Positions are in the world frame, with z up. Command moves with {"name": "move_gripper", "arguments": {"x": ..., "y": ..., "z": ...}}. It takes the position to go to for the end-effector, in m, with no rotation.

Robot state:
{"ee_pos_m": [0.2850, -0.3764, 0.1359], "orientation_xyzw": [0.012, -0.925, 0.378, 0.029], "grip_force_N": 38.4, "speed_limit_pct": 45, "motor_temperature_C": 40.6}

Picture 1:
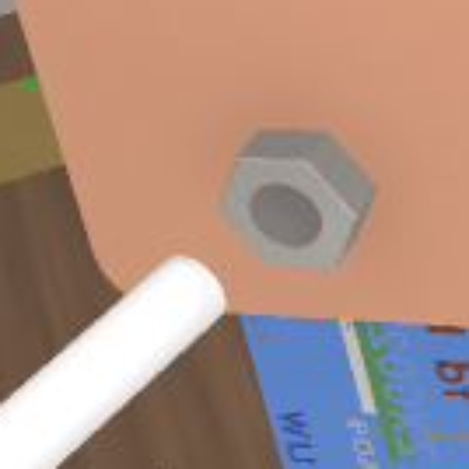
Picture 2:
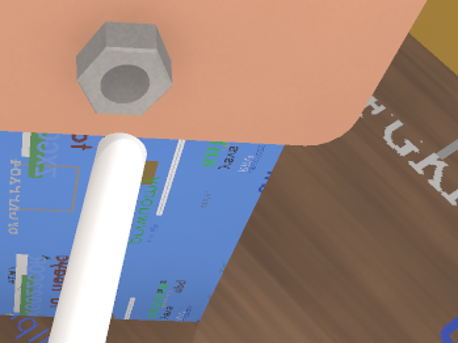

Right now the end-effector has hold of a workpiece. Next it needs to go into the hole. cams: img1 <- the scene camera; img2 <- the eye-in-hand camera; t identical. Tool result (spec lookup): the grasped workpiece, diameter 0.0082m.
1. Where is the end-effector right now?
[0.2850, -0.3764, 0.1359]
